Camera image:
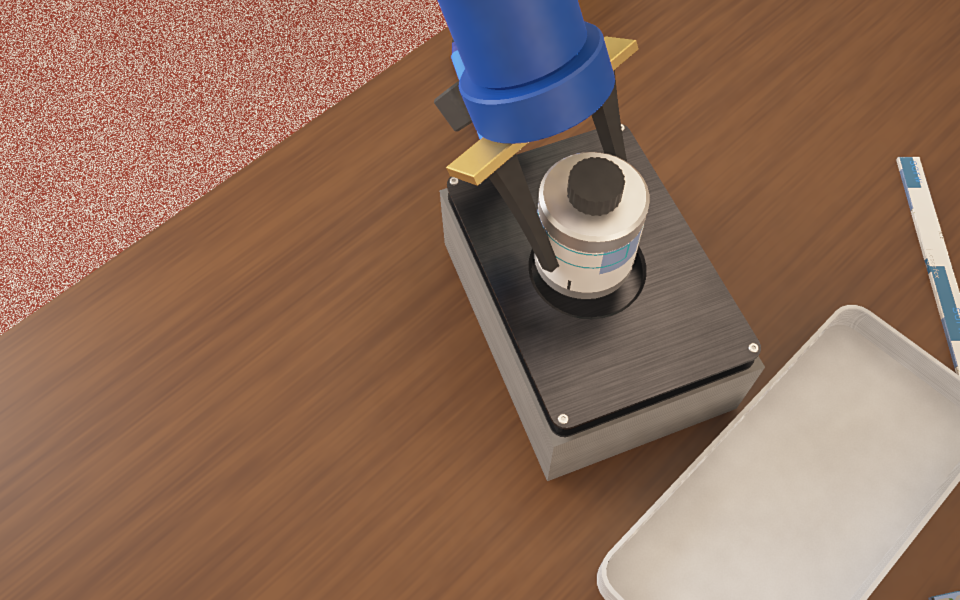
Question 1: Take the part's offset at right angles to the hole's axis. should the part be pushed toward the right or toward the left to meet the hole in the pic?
toward the right
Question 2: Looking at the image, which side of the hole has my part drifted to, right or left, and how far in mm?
Left, 3.3 mm
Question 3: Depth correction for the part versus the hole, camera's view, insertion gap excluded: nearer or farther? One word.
nearer
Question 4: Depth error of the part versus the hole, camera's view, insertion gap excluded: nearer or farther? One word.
farther
